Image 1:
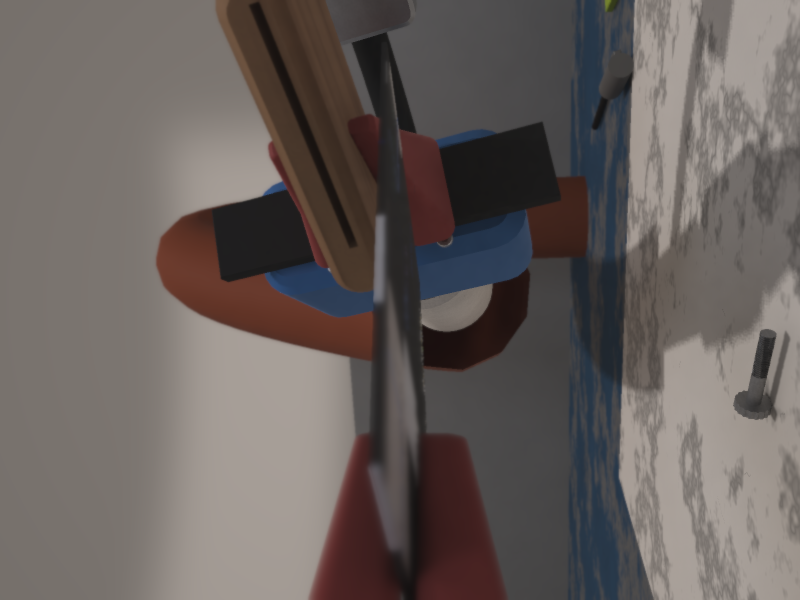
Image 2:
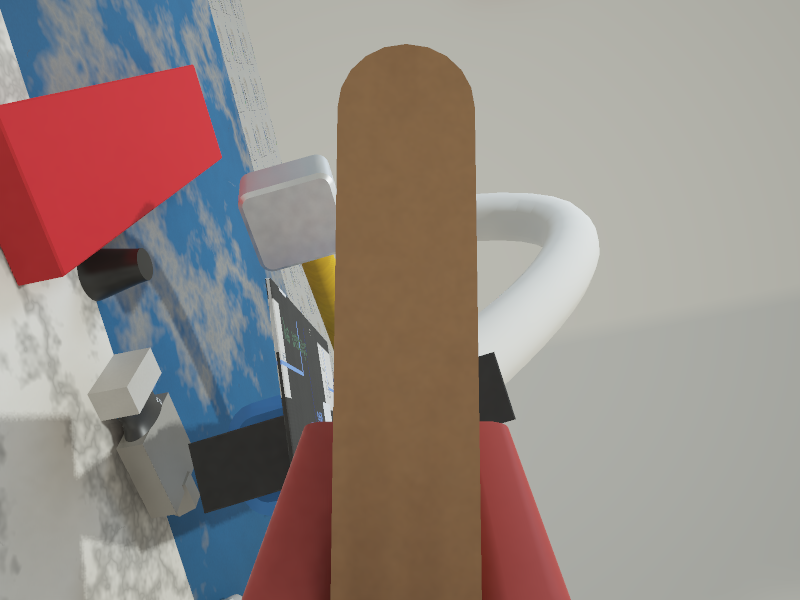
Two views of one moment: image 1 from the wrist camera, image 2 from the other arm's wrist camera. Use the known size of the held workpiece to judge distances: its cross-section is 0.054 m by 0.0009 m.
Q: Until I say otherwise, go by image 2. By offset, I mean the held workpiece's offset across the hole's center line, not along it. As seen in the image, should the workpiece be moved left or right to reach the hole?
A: Right

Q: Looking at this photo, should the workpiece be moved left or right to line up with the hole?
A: It should be moved right.

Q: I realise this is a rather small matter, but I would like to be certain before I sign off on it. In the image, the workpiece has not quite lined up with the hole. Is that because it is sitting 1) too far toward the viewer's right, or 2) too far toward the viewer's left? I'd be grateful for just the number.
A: 2

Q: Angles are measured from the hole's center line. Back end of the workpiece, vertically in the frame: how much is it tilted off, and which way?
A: 2.9°, down

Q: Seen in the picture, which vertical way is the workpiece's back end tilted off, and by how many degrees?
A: Down, 2.9°

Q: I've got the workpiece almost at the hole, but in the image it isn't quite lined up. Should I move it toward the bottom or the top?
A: top

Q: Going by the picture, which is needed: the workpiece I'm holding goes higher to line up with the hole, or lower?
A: higher
